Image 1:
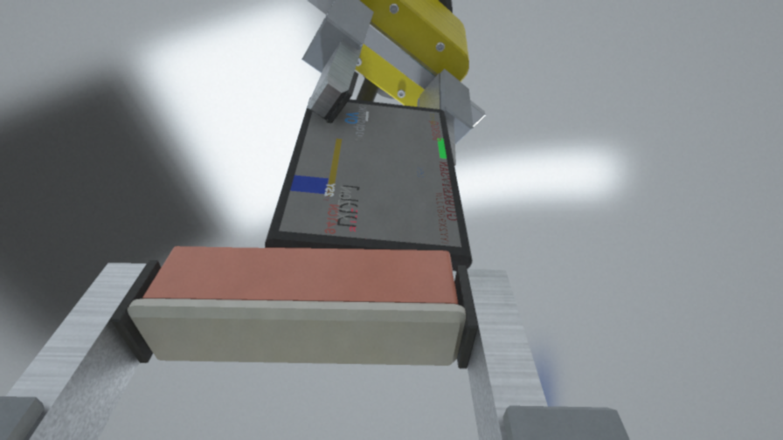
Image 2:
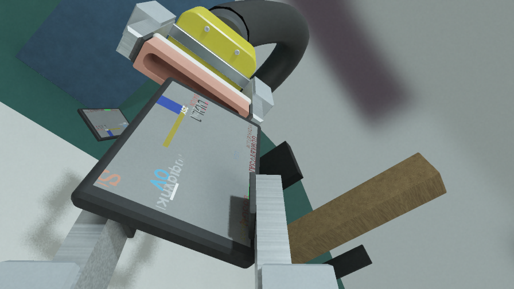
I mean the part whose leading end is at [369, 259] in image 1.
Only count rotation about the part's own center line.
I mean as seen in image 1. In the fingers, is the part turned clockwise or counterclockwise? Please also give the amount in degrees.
counterclockwise, 29°
